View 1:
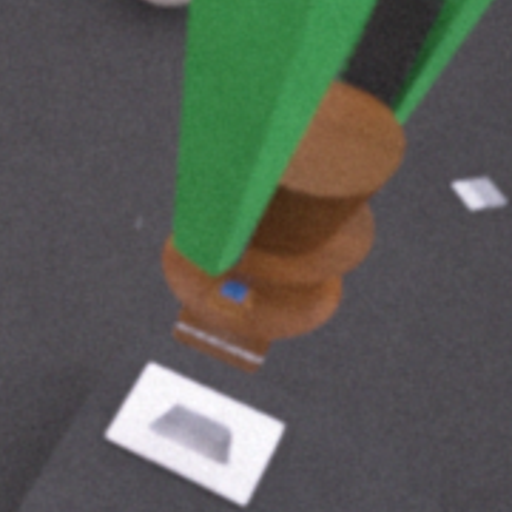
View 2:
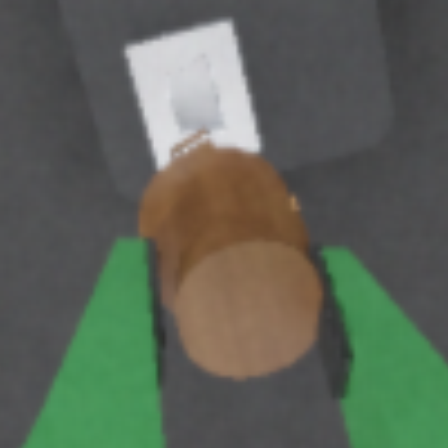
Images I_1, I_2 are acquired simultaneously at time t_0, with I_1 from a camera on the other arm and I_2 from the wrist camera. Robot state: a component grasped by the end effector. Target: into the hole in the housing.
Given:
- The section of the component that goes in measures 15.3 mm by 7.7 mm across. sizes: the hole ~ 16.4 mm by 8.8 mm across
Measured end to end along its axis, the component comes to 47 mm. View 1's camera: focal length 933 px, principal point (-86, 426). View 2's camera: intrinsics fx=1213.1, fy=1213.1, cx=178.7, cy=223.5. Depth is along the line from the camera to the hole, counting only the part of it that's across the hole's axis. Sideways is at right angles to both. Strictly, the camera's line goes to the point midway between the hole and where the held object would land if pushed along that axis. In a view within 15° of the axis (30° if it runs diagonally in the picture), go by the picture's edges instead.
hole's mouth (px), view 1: (195, 430)
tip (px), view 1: (220, 341)
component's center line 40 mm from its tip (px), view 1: (291, 173)
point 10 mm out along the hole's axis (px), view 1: (208, 401)
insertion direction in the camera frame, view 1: [0.01, 0.54, 0.84]
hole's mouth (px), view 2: (194, 100)
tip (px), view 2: (195, 168)
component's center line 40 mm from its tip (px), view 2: (240, 284)
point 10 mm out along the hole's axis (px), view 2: (200, 121)
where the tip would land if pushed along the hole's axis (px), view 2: (182, 115)
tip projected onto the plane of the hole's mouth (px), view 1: (189, 413)

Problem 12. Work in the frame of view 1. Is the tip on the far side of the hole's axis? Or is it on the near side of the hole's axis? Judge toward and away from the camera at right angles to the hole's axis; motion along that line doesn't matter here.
far side

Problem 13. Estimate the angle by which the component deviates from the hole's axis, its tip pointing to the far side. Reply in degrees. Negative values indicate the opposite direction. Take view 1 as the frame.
3

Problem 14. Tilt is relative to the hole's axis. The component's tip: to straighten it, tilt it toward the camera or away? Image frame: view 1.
Toward, by 3°.

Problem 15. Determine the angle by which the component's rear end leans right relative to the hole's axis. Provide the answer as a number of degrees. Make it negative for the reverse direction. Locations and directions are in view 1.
0

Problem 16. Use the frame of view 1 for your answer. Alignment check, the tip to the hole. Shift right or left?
right

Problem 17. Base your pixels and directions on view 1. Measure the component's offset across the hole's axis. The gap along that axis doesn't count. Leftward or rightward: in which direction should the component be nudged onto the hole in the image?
Rightward

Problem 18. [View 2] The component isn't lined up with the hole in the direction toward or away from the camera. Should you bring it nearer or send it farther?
Nearer

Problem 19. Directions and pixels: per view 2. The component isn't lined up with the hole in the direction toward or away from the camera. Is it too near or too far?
Too far

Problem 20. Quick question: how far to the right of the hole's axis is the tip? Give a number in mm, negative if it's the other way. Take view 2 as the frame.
-3.0

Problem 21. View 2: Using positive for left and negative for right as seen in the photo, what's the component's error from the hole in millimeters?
+3.0 mm
